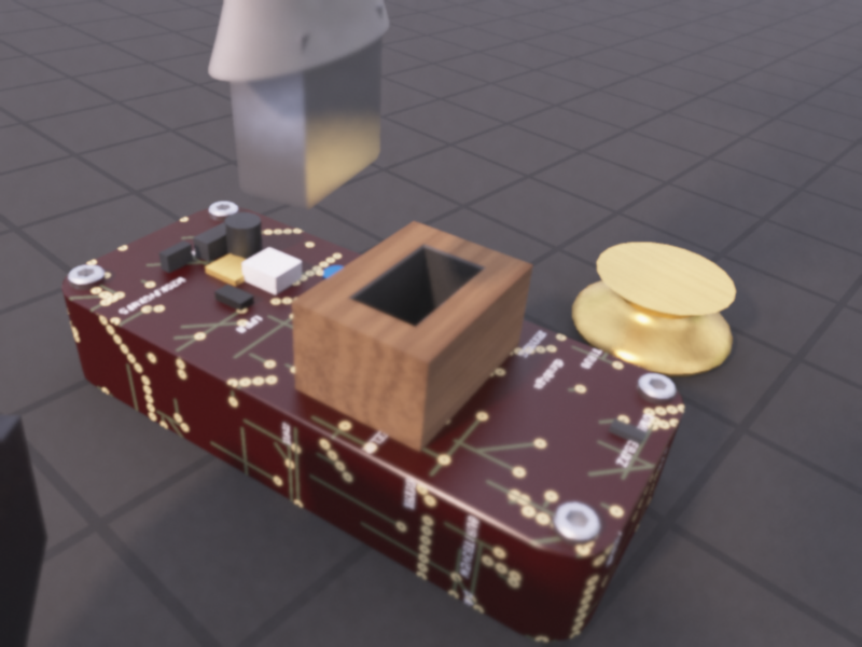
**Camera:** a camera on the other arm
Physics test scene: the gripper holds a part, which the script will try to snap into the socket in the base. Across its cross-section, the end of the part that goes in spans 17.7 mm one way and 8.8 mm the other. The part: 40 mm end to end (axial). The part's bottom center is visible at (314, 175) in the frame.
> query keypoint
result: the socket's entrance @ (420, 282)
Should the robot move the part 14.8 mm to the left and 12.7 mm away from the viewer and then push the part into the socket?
No. That move goes the wrong way. Twist the part 9 degrees clockwise, as seen from its back end. Shift the part 14.8 mm to the right and 12.7 mm away from the viewer. Then slide it straight in.
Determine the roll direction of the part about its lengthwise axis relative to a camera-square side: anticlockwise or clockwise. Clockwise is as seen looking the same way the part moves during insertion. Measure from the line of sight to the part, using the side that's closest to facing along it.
clockwise
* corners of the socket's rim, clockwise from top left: (351, 297), (424, 245), (483, 267), (414, 325)
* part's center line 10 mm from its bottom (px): (311, 92)
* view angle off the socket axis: 58 degrees
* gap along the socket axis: 22.6 mm
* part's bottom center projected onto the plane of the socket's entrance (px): (316, 326)
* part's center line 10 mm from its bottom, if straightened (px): (313, 93)
